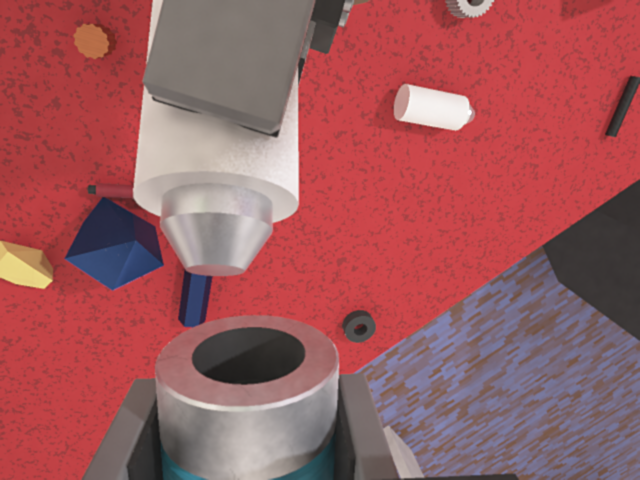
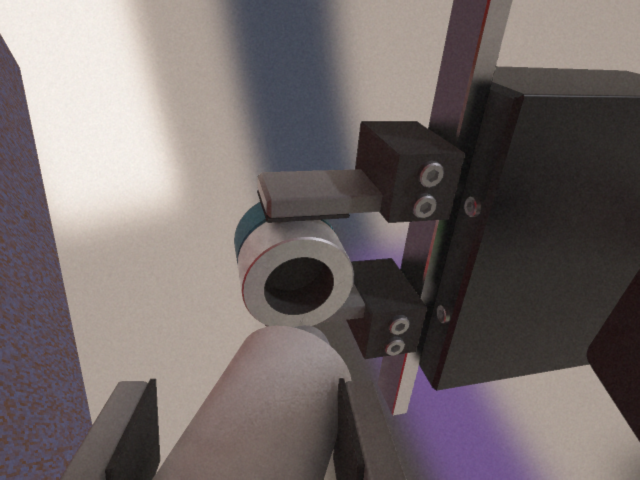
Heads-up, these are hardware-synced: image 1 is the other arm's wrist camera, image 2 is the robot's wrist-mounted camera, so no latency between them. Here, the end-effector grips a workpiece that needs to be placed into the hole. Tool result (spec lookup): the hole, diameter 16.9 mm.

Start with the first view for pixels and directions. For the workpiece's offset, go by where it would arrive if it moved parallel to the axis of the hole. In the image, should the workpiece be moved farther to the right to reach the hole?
Yes
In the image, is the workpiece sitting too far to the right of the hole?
No
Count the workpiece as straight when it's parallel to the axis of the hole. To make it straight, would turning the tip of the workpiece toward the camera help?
No
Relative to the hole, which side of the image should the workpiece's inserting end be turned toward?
Right
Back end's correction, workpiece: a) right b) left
b
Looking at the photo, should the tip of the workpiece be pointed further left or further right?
It should be pointed further right.
